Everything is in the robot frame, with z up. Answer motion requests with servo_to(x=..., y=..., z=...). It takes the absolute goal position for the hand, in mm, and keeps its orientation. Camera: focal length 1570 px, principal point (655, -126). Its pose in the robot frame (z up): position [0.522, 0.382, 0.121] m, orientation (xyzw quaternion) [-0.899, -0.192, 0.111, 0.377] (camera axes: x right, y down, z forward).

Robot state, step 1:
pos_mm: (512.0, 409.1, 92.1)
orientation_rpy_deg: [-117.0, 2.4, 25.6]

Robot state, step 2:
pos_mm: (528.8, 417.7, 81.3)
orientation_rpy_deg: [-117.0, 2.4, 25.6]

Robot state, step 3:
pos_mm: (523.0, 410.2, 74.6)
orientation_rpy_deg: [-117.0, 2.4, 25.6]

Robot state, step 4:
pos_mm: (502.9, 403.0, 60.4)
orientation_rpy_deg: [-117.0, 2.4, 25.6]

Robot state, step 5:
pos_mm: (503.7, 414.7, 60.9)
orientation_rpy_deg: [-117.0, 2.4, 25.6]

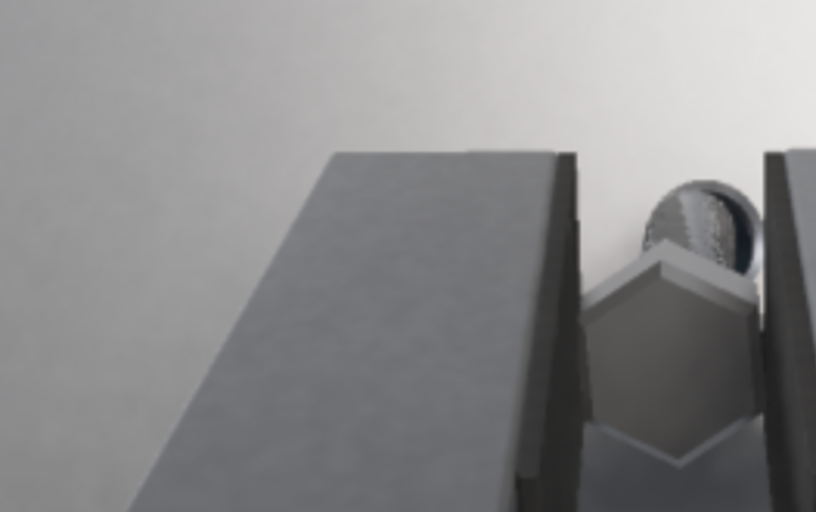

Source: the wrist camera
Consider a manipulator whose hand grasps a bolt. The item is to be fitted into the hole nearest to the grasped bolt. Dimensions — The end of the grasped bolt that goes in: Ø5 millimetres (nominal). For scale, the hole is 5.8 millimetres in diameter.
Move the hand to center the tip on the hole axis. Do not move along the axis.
servo_to(x=504.5, y=414.9, z=60.8)
